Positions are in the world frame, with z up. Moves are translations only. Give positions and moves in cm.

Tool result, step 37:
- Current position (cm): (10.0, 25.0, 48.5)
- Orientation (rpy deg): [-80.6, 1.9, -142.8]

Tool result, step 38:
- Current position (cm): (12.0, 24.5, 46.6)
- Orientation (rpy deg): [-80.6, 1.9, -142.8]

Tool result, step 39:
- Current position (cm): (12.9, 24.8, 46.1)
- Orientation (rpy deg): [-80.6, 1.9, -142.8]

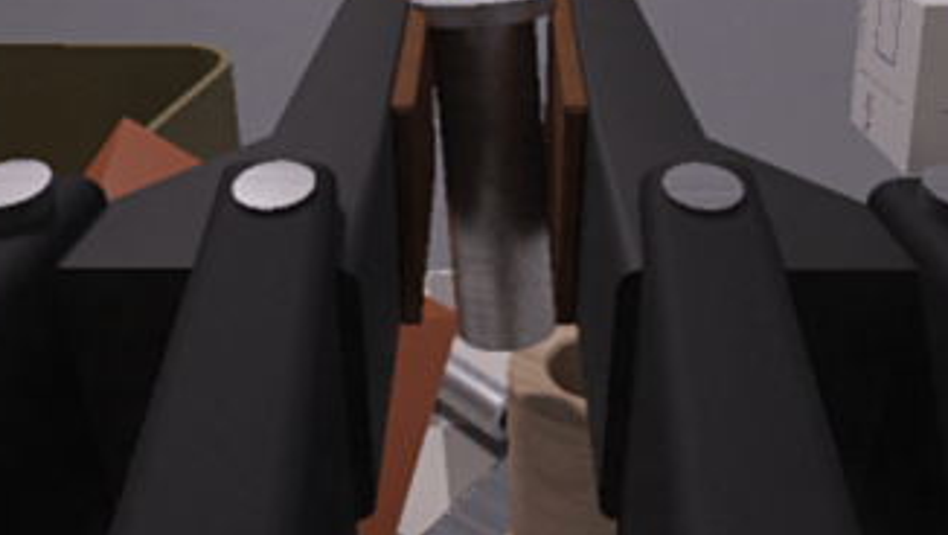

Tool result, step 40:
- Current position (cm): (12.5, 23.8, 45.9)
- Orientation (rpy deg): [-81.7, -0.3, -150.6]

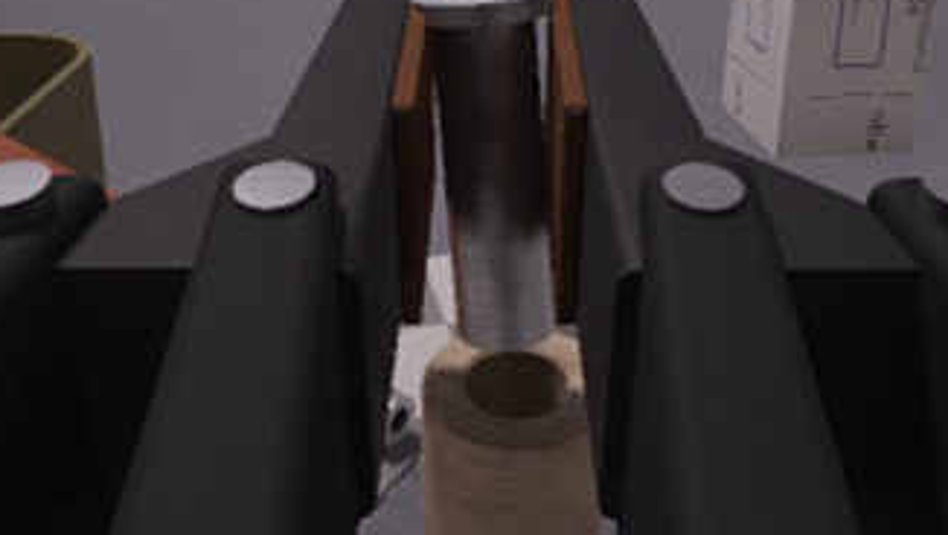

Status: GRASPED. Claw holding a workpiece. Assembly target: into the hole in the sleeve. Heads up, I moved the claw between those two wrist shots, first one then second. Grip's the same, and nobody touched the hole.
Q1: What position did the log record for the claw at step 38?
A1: (12.0, 24.5, 46.6)
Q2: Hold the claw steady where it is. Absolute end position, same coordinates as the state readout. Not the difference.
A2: (12.5, 23.8, 45.9)
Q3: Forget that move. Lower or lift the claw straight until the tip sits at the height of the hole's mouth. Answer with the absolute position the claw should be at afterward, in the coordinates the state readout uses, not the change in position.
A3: (12.5, 23.8, 45.2)
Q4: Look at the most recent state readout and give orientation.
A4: [-81.7, -0.3, -150.6]
